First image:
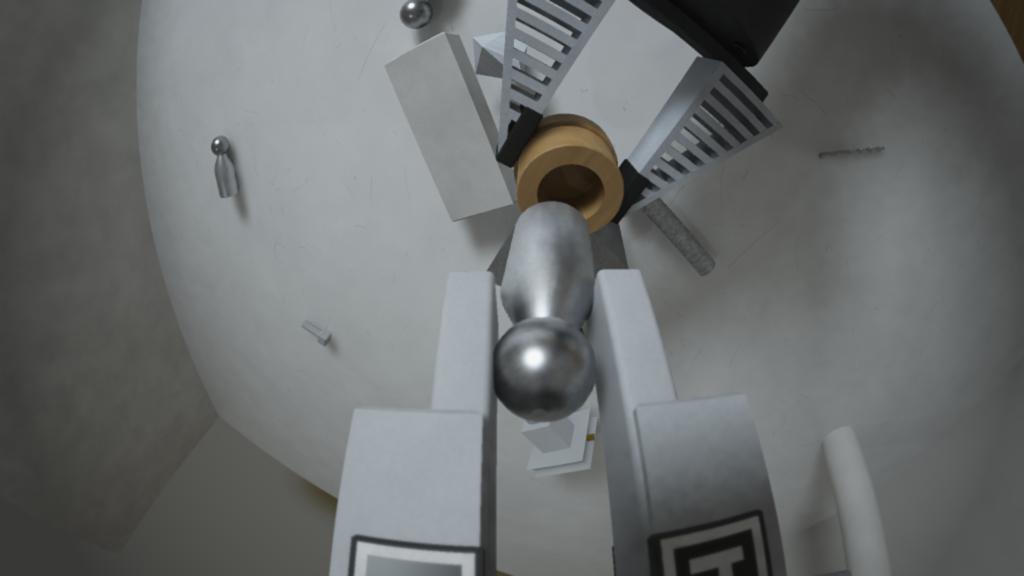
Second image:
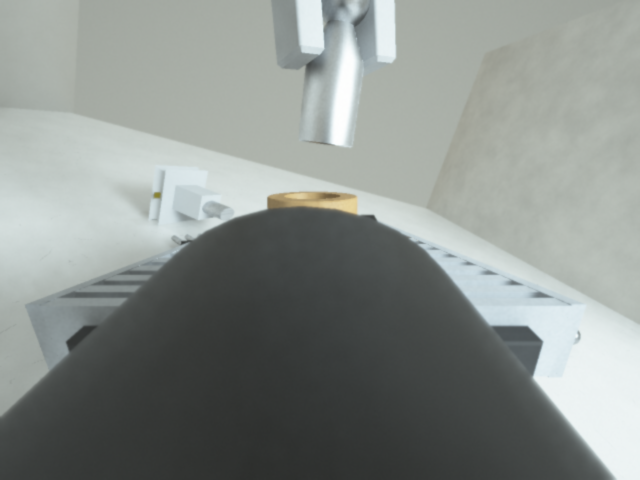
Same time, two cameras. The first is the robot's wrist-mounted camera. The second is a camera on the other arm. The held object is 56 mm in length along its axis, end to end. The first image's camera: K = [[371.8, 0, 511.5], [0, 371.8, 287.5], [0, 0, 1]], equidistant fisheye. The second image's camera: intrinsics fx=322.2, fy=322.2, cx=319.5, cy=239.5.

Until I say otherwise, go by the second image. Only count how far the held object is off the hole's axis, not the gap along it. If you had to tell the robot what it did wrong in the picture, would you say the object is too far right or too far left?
I'd say it's too far right.
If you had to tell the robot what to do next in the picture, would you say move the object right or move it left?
I'd say move it left.
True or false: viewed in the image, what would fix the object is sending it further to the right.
False
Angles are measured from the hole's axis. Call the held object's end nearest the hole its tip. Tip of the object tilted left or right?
Left
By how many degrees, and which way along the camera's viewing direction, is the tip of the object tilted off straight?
4° away from the camera
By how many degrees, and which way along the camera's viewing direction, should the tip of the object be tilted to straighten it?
4° toward the camera
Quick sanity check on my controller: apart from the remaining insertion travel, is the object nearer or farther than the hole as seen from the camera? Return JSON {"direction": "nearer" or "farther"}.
{"direction": "farther"}
